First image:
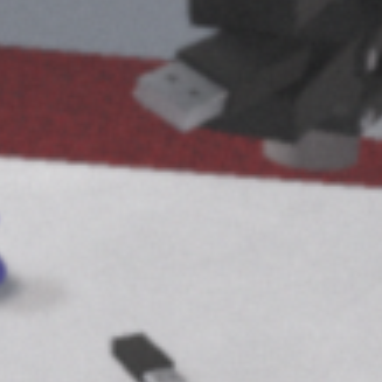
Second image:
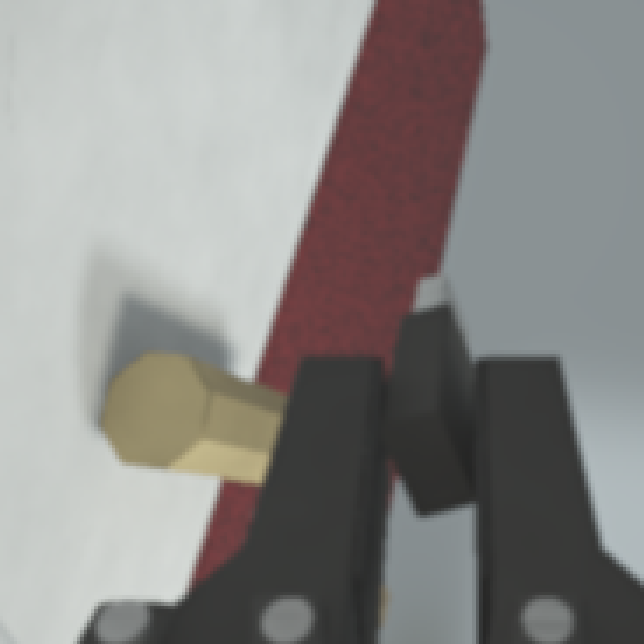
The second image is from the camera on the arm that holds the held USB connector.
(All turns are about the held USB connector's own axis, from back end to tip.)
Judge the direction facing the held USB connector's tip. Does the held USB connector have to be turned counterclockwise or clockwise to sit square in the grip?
counterclockwise
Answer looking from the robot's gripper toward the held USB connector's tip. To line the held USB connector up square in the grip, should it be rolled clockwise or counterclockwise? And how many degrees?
clockwise, 20°
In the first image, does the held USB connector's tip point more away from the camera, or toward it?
toward
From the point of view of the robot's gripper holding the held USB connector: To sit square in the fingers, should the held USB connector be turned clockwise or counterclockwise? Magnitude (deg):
clockwise, 20°
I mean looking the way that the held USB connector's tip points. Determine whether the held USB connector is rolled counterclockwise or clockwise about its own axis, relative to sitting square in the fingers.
counterclockwise
